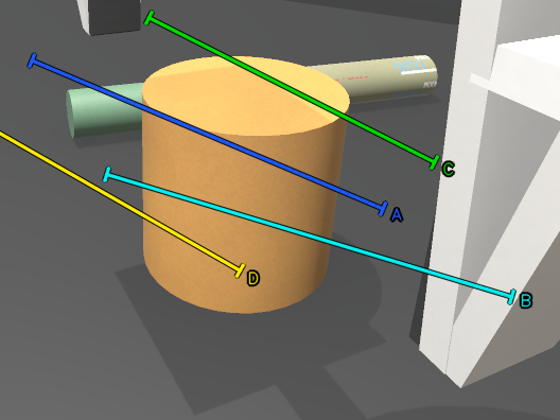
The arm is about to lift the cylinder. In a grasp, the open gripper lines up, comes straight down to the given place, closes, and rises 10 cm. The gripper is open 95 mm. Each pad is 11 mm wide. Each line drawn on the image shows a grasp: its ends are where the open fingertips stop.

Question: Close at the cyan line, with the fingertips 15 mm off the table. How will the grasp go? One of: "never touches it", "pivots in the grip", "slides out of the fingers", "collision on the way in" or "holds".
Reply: holds
